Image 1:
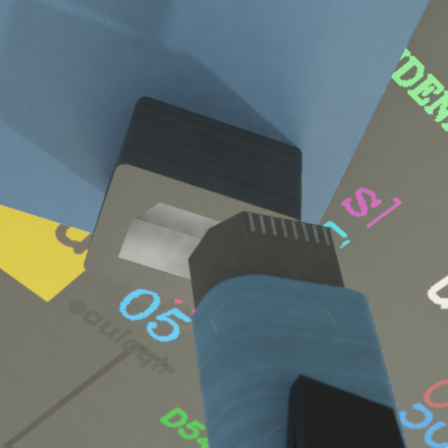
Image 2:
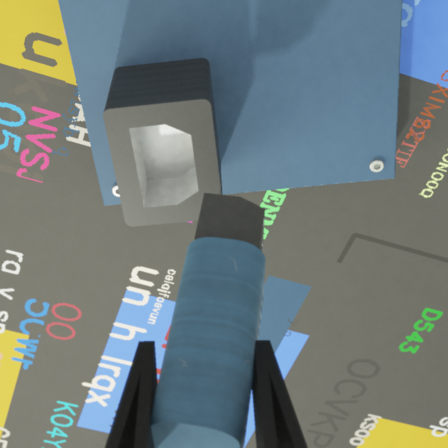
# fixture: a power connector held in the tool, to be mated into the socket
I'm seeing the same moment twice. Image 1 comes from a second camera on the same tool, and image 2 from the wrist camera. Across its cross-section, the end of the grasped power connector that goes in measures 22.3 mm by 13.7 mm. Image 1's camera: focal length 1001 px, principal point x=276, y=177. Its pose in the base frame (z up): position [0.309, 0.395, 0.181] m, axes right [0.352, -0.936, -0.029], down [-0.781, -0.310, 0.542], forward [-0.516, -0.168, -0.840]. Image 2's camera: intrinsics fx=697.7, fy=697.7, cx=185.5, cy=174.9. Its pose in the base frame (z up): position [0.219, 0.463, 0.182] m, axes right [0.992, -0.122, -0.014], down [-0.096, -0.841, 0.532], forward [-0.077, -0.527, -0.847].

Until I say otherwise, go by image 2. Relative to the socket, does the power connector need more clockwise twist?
No.
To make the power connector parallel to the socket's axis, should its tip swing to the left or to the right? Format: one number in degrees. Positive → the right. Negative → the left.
-10
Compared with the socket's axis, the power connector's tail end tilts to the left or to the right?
left
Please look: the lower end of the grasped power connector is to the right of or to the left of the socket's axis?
right
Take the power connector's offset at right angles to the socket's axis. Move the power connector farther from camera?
No
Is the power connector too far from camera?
Yes
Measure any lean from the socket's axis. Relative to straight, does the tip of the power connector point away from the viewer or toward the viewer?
toward
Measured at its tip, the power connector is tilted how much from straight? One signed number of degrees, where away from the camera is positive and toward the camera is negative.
-18°
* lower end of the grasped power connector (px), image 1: x=267, y=243
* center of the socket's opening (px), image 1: x=190, y=246
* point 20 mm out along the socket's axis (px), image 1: x=178, y=320
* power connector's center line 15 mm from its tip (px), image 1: x=283, y=321
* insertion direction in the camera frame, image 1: [0.03, -0.54, 0.84]
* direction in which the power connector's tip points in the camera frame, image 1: [-0.17, -0.76, 0.63]
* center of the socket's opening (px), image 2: x=165, y=166
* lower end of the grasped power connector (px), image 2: x=234, y=225
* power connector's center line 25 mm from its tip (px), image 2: x=218, y=320
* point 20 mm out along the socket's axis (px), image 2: x=162, y=214
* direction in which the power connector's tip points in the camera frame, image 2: [0.18, -0.76, 0.63]
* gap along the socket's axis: 13.5 mm
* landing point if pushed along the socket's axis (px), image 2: x=232, y=193
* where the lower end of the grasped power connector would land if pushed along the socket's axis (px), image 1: x=270, y=196
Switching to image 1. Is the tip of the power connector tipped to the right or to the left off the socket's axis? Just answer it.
left
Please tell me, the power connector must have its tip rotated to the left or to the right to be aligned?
To the right.
